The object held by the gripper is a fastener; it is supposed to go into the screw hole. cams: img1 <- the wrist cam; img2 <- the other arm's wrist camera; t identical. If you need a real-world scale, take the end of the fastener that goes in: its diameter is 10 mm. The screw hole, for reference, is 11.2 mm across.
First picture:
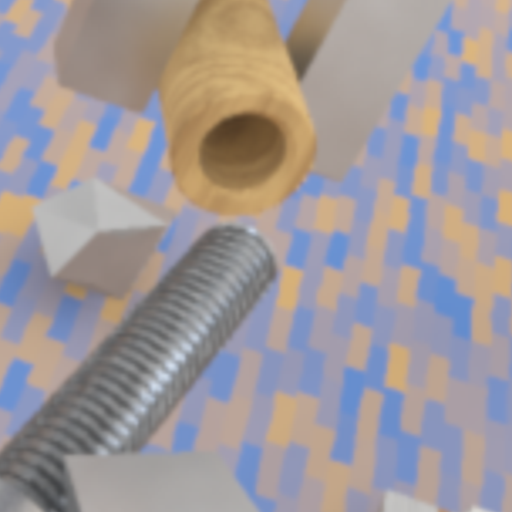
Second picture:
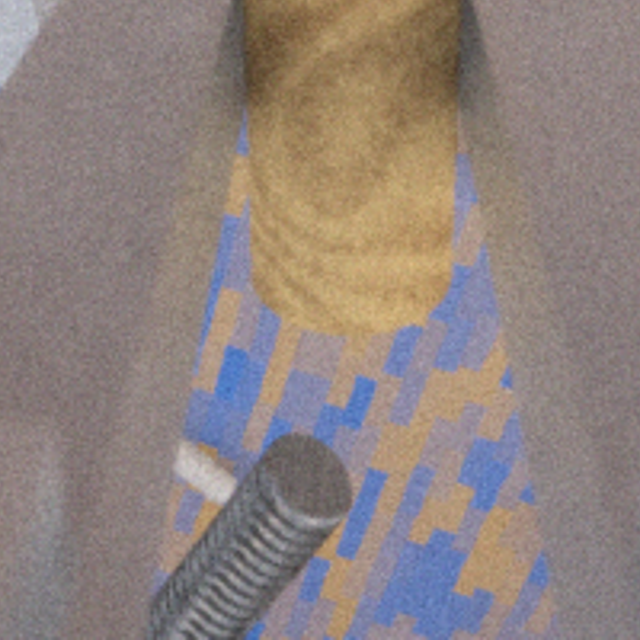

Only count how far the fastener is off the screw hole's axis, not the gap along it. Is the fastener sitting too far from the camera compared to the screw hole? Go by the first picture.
No
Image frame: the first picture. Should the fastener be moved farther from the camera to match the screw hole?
Yes
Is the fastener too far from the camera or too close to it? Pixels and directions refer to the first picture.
Too close to the camera, by 1.9 mm.
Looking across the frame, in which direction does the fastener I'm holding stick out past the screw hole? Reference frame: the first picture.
To the left.
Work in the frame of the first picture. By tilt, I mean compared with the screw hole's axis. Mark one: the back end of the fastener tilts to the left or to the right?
left
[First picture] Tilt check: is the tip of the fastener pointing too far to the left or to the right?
right
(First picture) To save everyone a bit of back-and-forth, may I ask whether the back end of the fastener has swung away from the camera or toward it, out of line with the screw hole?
Toward
